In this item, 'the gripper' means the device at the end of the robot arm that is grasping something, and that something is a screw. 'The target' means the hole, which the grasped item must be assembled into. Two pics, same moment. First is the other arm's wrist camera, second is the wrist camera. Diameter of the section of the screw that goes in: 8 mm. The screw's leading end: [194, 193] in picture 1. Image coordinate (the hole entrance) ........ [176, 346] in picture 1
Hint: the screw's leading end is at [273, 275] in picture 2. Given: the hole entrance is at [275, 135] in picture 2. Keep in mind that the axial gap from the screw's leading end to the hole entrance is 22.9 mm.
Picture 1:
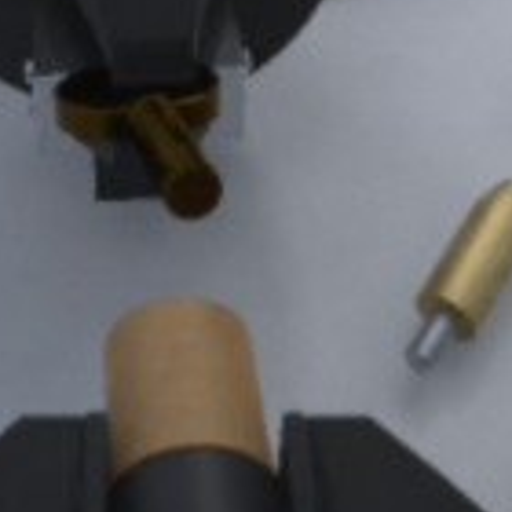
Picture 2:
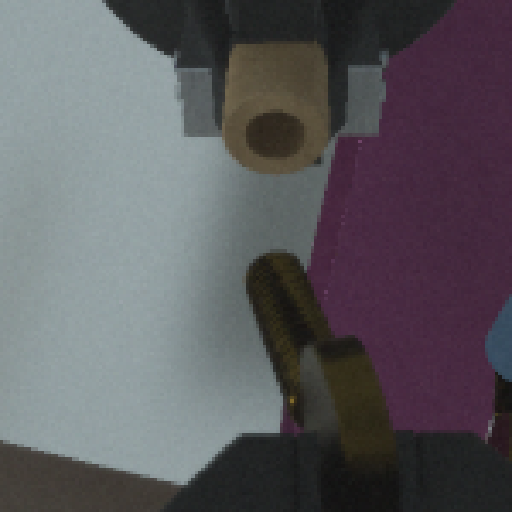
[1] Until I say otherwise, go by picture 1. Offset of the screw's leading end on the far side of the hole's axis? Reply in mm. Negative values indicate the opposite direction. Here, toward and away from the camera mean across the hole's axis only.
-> 0
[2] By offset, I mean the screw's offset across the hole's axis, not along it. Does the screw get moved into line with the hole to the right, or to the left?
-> left
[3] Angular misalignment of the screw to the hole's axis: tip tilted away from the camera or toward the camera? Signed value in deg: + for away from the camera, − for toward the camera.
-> -14
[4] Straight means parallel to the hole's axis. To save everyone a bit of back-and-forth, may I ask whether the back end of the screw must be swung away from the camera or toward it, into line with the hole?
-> Toward
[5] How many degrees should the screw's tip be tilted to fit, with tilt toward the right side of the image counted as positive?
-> -11°
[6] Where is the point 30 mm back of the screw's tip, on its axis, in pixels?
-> [140, 101]
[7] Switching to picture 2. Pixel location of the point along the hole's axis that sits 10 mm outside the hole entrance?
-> [274, 182]
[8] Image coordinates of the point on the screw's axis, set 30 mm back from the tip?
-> [343, 452]
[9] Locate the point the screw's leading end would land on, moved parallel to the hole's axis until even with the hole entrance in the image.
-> [276, 157]
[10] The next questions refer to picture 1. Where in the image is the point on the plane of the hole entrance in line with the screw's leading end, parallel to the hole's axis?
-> [215, 344]
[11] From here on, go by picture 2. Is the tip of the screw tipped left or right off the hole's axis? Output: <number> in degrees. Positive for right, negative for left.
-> -15
